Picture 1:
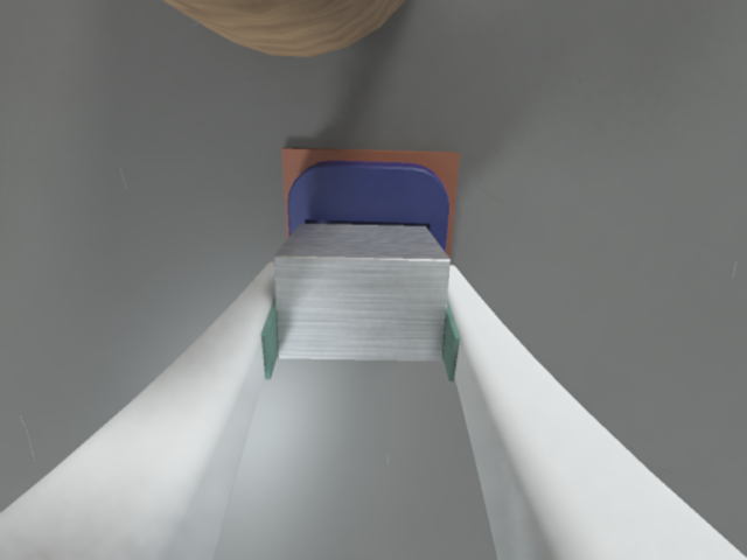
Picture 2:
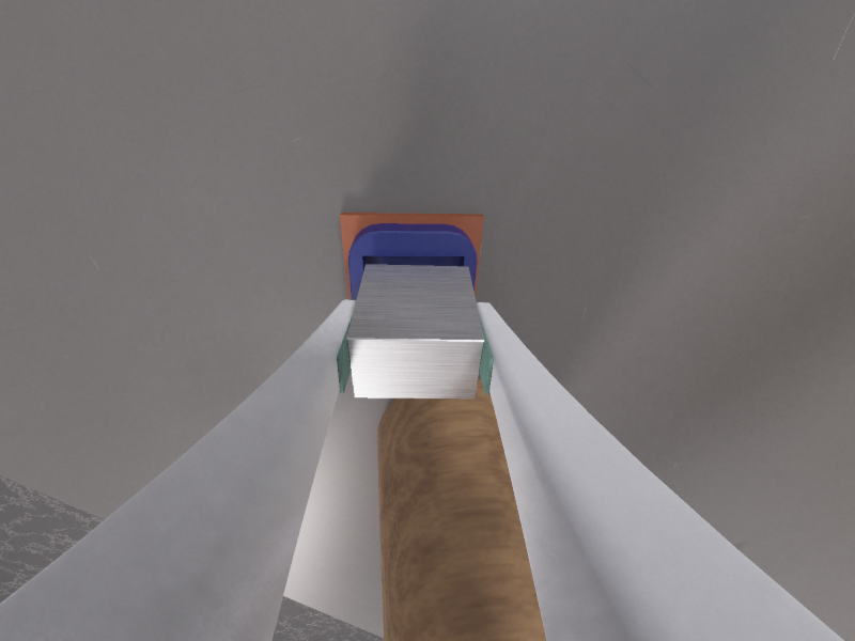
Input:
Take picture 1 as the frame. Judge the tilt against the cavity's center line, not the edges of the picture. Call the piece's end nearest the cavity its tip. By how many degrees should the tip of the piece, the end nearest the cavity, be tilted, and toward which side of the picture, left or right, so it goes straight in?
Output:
2° to the right
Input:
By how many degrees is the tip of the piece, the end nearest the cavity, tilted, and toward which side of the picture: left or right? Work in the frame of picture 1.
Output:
2° to the left
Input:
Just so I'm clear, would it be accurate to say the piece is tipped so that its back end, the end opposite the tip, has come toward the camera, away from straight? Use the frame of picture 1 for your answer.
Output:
Yes
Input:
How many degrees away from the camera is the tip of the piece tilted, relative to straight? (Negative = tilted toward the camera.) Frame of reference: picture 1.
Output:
6°
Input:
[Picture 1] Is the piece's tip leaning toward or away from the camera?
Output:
It's leaning away from the camera.
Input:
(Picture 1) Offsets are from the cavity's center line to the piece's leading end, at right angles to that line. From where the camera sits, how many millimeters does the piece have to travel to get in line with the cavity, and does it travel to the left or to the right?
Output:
1.2 mm, to the right
